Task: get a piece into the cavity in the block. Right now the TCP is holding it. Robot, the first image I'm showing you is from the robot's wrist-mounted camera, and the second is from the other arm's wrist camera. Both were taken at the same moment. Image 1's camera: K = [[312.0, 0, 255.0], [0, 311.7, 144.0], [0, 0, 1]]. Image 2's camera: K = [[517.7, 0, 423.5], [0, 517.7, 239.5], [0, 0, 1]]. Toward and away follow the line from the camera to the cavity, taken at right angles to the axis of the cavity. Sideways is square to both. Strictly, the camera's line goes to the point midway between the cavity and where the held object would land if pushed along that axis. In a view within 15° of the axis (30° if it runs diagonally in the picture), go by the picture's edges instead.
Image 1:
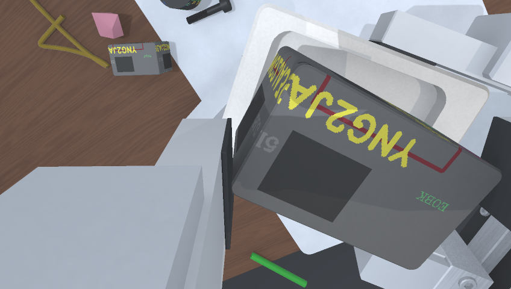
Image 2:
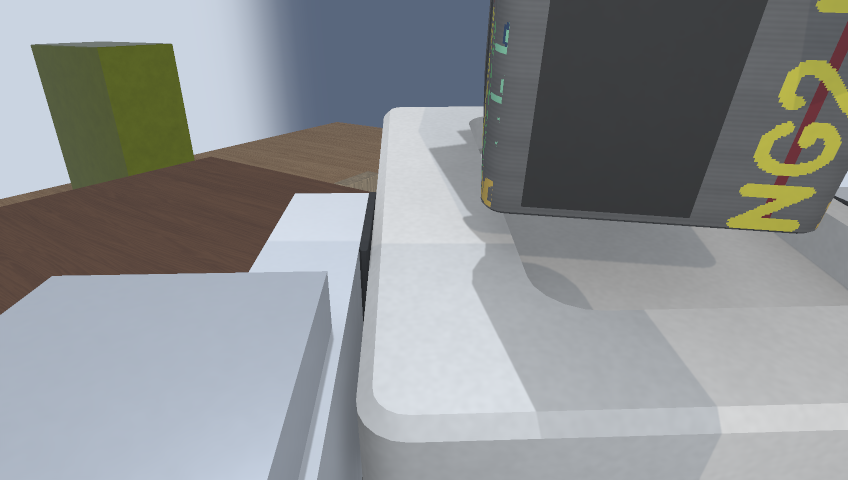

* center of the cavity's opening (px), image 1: (340, 115)
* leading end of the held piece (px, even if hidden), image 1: (329, 129)
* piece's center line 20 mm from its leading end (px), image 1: (347, 155)
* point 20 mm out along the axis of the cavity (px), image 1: (354, 135)
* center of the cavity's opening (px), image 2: (628, 176)
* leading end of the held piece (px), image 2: (600, 122)
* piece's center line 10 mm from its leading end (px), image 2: (616, 49)
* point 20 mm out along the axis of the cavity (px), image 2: (661, 26)
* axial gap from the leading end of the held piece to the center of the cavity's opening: 6.9 mm
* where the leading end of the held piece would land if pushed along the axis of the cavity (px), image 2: (592, 167)
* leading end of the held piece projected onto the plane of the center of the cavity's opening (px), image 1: (326, 122)

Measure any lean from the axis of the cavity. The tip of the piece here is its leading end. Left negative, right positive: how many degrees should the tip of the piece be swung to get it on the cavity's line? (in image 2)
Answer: 2°

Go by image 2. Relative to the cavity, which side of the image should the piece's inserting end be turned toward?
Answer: Right

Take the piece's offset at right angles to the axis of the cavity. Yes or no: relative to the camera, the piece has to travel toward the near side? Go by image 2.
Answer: Yes

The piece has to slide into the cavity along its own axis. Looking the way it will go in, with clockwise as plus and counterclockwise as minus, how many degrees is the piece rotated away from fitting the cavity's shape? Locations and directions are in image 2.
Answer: +8°

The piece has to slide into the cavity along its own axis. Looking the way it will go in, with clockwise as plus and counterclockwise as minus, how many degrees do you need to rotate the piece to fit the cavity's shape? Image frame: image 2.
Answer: -8°

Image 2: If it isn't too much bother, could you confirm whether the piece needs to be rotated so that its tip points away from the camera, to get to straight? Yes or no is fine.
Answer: No

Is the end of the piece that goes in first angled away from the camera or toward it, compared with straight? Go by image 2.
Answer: away

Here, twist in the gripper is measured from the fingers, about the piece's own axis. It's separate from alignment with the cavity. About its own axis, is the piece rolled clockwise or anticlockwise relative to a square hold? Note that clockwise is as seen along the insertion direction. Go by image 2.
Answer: clockwise
